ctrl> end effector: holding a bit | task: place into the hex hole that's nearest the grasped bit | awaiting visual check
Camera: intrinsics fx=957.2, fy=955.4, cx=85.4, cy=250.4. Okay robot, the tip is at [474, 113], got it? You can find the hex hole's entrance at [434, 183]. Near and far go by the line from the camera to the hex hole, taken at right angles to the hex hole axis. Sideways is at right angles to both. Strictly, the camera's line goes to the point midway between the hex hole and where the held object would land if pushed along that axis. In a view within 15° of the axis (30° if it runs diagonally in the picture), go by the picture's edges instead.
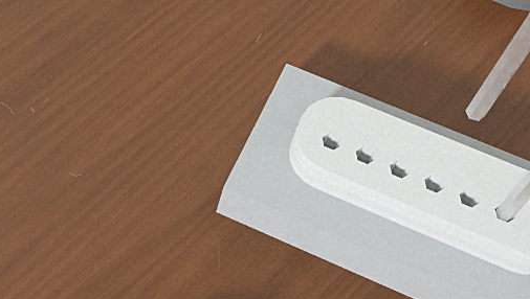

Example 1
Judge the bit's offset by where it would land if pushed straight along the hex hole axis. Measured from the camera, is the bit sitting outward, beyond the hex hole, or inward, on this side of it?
Outward
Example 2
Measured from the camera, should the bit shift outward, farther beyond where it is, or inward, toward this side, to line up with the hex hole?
Inward
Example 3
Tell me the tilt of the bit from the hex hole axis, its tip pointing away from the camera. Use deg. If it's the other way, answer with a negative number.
0
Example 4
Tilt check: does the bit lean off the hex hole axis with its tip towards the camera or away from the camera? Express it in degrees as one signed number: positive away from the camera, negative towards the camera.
0
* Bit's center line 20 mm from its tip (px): [517, 50]
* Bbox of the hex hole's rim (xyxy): [424, 175, 444, 192]
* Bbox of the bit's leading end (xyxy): [465, 106, 483, 121]
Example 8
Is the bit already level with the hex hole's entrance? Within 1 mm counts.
No
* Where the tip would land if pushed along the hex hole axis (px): [434, 173]
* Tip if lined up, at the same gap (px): [474, 125]
